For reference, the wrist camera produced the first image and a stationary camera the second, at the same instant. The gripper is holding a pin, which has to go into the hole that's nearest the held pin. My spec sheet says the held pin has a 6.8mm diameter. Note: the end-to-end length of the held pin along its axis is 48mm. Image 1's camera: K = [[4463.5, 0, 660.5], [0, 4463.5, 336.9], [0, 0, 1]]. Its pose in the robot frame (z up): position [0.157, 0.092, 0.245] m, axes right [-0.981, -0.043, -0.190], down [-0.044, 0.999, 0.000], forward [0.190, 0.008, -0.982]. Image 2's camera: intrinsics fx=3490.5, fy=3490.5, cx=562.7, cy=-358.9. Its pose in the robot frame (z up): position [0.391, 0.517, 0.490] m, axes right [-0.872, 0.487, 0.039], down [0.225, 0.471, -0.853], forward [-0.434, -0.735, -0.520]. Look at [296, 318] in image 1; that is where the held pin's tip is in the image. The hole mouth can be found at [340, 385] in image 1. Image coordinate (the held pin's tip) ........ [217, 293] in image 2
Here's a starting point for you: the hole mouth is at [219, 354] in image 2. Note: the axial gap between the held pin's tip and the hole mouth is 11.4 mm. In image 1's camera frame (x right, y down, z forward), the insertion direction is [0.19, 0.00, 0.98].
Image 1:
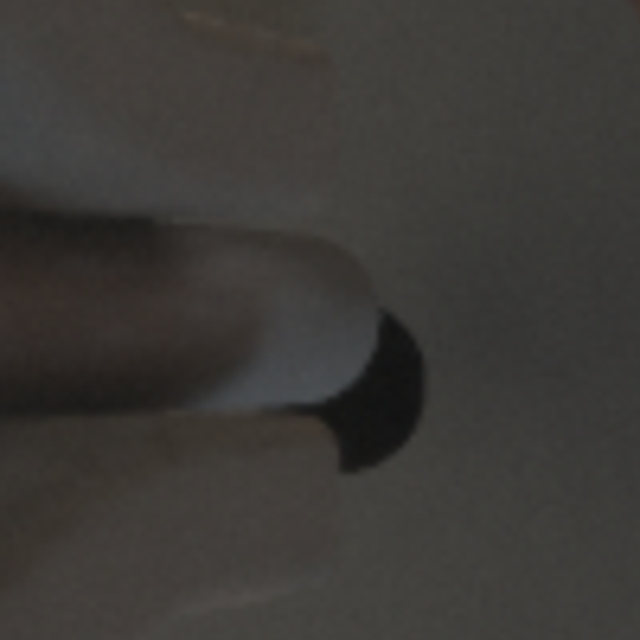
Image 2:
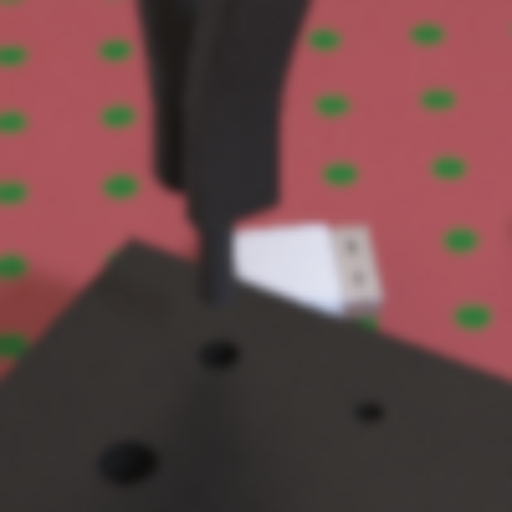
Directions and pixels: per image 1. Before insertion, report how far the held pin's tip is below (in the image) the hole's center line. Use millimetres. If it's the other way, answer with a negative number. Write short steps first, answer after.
Tip at [296, 318], hole at [340, 385]
Gap along the axis ≈ 11.4 mm
Pushed straight in, it lands at [369, 319]
Its miss has a component of 65.4 px toward the top of the picture
Scale that way ≈ 23.69 px/mm
Offset = 65.4 / 23.69 = 2.8 mm
Answer: -2.8
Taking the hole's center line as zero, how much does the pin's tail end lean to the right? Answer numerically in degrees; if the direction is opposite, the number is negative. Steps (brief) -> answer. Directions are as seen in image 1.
Tip at [296, 318]
30 mm back along its center line: [52, 314]
If it were straight, that would be at [52, 314]
The difference has a component of 0.0 px to the right
At about 28.89 px/mm, that's 0.0 / 28.89 = 0.0 mm
Its tail end leans asin(0.0 / 30) = 0° that way
Answer: 0
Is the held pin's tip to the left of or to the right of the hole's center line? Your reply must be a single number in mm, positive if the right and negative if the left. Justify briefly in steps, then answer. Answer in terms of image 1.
Tip at [296, 318], hole at [340, 385]
Gap along the axis ≈ 11.4 mm
Pushed straight in, it lands at [369, 319]
Its miss has a component of 29.1 px to the right
Scale that way ≈ 22.95 px/mm
Offset = 29.1 / 22.95 = 1.3 mm
Answer: +1.3
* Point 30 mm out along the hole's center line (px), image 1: [121, 393]
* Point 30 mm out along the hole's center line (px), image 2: [217, 223]
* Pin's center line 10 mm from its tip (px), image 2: [216, 249]
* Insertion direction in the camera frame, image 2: [-0.04, 0.85, 0.52]
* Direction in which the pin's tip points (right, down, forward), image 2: [-0.04, 0.85, 0.52]
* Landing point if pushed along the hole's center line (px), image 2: [218, 342]
